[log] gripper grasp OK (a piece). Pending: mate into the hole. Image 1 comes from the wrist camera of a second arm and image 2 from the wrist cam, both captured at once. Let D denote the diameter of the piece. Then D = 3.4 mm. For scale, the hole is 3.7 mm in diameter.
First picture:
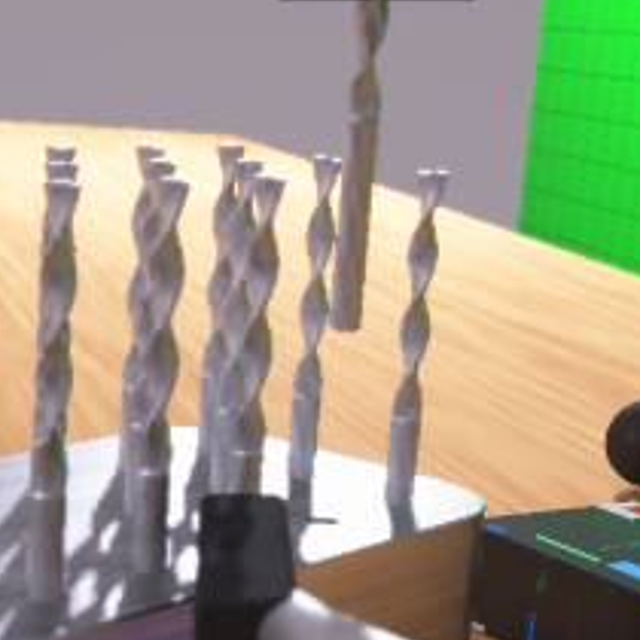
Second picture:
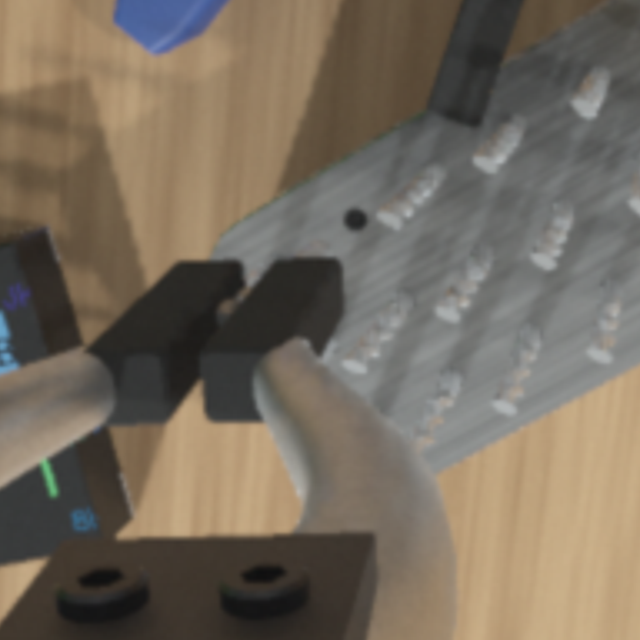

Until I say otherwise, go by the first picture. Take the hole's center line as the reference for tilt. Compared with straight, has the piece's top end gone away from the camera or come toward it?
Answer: Toward
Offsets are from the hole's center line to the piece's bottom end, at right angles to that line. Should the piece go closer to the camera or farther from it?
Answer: Closer
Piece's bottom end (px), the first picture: (344, 329)
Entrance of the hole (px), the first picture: (323, 520)
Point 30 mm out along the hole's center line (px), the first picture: (348, 241)
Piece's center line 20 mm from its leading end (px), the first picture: (361, 136)
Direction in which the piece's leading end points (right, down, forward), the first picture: [-0.07, 0.94, 0.34]
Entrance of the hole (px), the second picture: (355, 220)
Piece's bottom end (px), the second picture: (319, 252)
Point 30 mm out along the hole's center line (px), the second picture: (308, 261)
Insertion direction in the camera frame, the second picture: [0.06, -0.23, 0.97]
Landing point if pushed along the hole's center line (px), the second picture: (351, 224)
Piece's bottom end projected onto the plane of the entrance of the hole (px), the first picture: (327, 519)
